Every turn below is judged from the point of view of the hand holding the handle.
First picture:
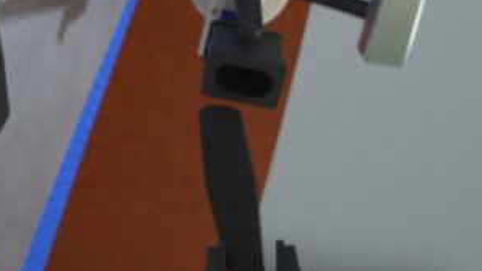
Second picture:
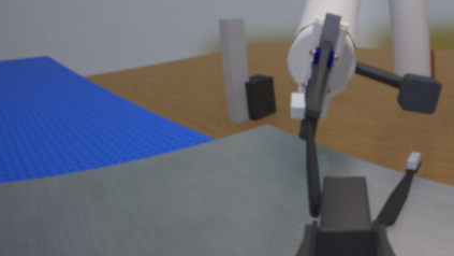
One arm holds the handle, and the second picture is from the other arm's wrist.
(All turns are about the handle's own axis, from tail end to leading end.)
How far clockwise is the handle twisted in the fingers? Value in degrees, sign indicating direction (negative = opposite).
+8.8

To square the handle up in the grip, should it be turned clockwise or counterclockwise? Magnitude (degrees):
8.8° counterclockwise
